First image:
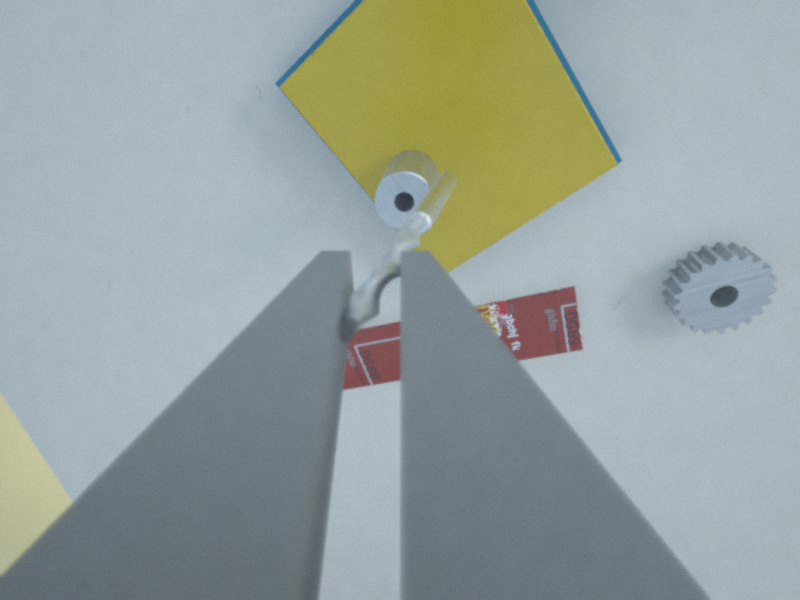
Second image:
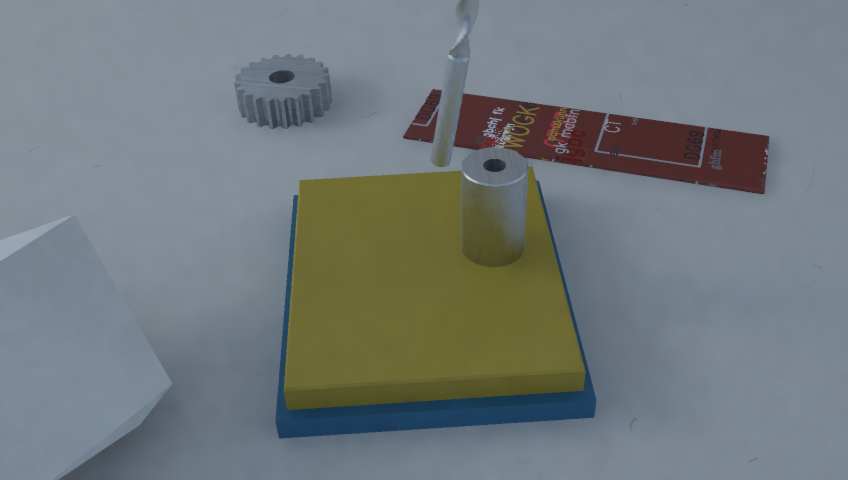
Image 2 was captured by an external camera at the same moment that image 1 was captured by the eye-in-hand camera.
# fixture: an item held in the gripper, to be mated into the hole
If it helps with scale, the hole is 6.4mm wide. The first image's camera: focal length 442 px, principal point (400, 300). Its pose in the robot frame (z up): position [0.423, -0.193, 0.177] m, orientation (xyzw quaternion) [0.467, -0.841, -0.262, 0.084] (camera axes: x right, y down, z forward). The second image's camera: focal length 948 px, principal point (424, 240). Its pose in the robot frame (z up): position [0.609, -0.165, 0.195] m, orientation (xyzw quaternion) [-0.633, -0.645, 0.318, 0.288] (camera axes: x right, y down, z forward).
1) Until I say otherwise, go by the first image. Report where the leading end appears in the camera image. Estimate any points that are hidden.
(448, 179)
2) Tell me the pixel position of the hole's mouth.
(404, 202)
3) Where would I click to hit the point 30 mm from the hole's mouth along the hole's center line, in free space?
(393, 241)
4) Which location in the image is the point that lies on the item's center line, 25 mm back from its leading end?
(429, 208)
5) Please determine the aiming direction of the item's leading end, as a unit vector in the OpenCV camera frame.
[0.28, -0.51, 0.81]
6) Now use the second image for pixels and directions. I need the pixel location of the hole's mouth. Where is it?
(494, 165)
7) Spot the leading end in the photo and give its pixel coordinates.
(440, 162)
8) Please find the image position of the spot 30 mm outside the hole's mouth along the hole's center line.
(496, 69)
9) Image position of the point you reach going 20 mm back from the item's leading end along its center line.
(450, 104)
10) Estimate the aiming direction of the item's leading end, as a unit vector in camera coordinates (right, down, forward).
[-0.12, 0.70, 0.70]
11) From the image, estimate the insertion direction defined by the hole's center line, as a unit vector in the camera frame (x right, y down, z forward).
[0.03, 0.77, 0.63]
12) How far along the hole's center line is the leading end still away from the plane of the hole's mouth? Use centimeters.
0.06 cm
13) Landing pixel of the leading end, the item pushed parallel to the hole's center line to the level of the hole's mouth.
(440, 163)
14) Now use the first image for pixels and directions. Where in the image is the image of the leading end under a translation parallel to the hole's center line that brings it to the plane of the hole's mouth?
(448, 179)
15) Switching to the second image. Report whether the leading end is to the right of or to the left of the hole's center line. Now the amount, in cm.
1.51 cm left
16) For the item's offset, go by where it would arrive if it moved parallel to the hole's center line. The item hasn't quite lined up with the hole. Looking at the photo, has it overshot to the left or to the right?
It has overshot to the left.
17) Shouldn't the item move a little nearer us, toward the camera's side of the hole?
Yes
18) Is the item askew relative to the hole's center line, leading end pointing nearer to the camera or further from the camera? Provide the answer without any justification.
further
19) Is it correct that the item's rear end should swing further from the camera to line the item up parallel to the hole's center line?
yes
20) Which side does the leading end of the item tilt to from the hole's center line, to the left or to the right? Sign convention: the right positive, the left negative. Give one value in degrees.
-9
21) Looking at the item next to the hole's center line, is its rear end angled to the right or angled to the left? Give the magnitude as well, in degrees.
9° right
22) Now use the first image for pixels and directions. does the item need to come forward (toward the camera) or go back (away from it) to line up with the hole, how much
back, 9.2 mm
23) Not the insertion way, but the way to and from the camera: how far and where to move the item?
9.2 mm farther from the camera
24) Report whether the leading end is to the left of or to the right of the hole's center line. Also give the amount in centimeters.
1.20 cm right
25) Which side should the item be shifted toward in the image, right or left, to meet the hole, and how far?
Left, 12.0 mm
